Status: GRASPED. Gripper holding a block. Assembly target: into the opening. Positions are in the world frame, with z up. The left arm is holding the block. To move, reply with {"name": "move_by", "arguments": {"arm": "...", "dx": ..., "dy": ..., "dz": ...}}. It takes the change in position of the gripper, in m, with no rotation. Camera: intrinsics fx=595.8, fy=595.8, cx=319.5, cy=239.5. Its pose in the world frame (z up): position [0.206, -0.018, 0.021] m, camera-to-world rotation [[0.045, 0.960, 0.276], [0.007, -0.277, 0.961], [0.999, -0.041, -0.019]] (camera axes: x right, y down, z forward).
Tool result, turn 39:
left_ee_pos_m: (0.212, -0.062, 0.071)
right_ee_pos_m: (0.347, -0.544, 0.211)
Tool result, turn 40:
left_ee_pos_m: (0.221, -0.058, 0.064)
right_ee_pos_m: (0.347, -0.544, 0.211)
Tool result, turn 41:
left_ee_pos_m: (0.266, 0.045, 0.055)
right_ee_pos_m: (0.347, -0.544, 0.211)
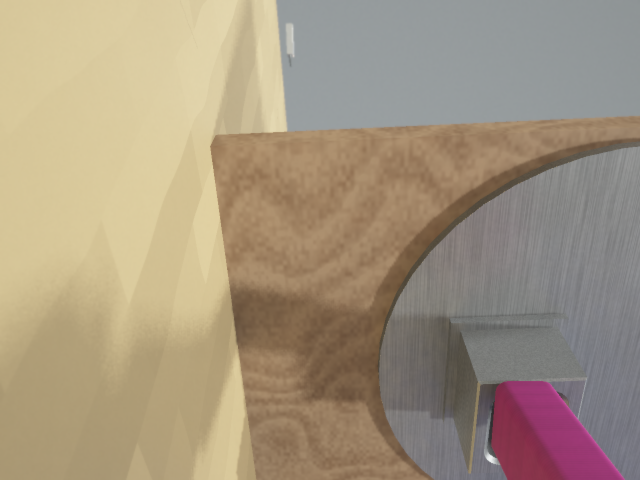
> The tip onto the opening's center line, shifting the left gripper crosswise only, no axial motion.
{"name": "move_by", "arguments": {"arm": "left", "dx": 0.007, "dy": 0.001, "dz": 0.003}}
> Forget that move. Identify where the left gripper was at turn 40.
(0.221, -0.058, 0.064)
